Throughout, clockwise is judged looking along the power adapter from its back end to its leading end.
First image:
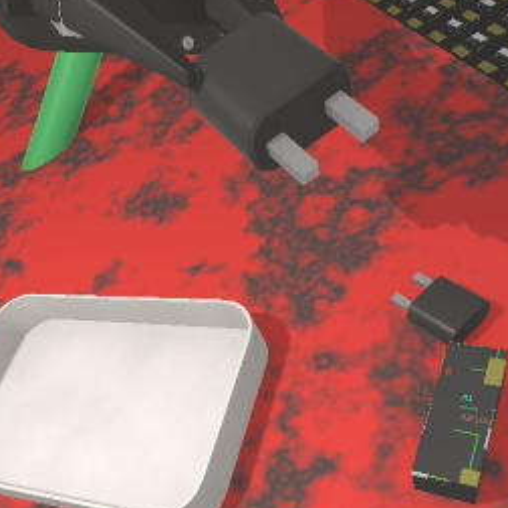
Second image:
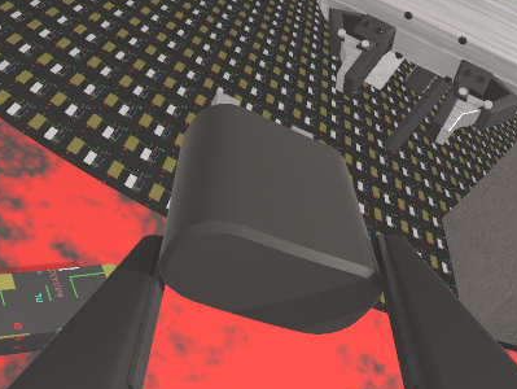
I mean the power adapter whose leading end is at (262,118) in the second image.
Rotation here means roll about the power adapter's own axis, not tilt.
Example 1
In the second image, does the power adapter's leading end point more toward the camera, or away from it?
away
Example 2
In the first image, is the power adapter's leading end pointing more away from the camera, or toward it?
toward
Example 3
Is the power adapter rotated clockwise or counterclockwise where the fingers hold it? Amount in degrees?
29.4° clockwise
